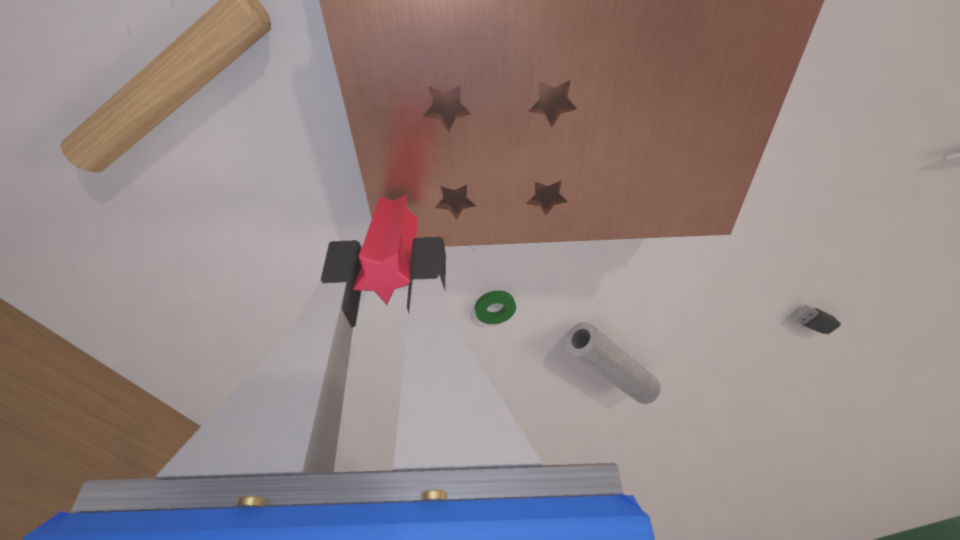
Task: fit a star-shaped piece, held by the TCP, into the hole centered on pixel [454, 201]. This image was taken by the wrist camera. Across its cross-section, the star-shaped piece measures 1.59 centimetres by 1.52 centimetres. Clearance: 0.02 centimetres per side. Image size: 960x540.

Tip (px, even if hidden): (395, 212)
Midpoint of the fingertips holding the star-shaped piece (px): (389, 249)
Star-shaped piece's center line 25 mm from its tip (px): (390, 235)
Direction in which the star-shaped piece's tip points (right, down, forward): [-0.11, -0.41, 0.90]
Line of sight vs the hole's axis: 32°
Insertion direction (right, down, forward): [-0.01, -0.65, 0.76]
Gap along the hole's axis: 5 mm
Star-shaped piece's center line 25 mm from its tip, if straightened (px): (385, 253)
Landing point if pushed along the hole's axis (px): (397, 205)
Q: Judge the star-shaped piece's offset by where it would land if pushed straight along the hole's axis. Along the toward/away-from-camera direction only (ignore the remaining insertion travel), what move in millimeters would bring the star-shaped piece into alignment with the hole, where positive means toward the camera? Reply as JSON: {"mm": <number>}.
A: {"mm": 6}
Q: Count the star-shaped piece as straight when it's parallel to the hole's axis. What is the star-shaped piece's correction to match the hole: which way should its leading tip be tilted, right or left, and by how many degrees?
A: Right, 2 degrees
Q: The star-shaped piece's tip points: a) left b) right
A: a
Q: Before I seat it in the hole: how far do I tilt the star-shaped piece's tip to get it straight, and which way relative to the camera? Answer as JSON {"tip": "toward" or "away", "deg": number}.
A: {"tip": "toward", "deg": 17}
